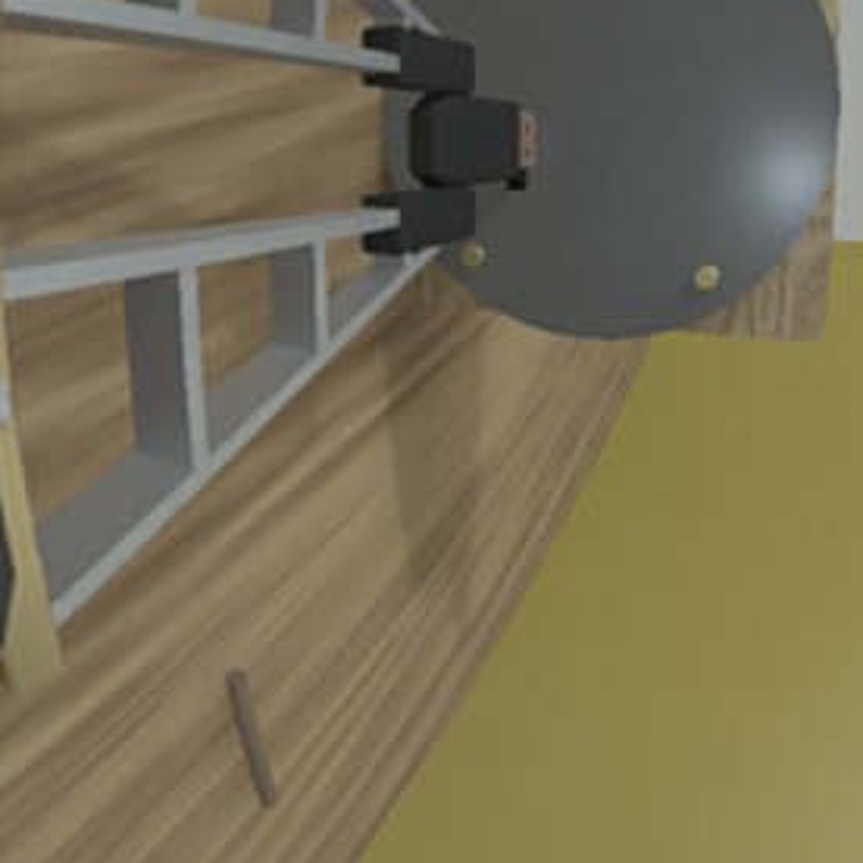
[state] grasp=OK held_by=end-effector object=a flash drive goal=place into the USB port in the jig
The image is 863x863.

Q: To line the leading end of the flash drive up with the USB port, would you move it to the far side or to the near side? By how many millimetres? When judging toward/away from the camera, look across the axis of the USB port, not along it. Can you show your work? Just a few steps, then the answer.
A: Leading end at (526, 140), USB port at (517, 164)
Gap along the axis ≈ 0.5 mm
Pushed straight in, it lands at (526, 140)
Its miss has a component of 7.3 px to the near side
Scale that way ≈ 4.11 px/mm
Offset = 7.3 / 4.11 = 1.8 mm
Answer: 1.8 mm to the far side
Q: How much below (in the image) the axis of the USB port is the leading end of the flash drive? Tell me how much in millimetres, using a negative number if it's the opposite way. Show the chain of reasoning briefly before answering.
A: Leading end at (526, 140), USB port at (517, 164)
Gap along the axis ≈ 0.5 mm
Pushed straight in, it lands at (526, 140)
Its miss has a component of 24.8 px toward the top of the picture
Scale that way ≈ 4.37 px/mm
Offset = 24.8 / 4.37 = 5.7 mm
Answer: -5.7
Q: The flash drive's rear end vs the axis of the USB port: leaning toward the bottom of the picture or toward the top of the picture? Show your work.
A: Leading end at (526, 140)
50 mm back along its center line: (423, 140)
If it were straight, that would be at (427, 126)
The difference has a component of 15.0 px toward the bottom of the picture
At about 5.9 px/mm, that's 15.0 / 5.9 = 2.5 mm
Its rear end leans asin(2.5 / 50) = 3° that way, so its leading end points toward the top of the picture
Answer: Down
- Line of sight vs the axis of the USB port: 20°
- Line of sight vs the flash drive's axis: 20°
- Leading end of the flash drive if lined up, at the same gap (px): (516, 164)
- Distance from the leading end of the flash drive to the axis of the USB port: 5.9 mm
